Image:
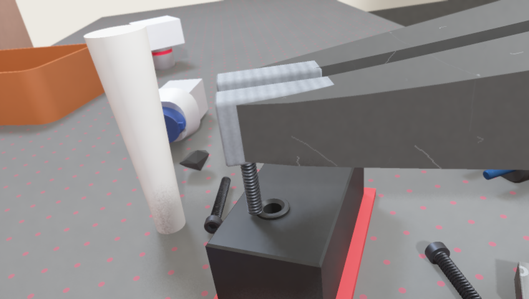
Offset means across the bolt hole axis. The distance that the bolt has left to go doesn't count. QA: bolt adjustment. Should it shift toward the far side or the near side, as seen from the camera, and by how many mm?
Far side, 1.7 mm
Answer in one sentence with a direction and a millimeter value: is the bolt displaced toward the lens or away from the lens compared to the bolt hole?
It is displaced 1.7 mm toward the lens.
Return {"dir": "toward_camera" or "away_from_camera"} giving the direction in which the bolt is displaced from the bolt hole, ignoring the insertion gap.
{"dir": "toward_camera"}
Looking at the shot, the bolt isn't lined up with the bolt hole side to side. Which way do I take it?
Right
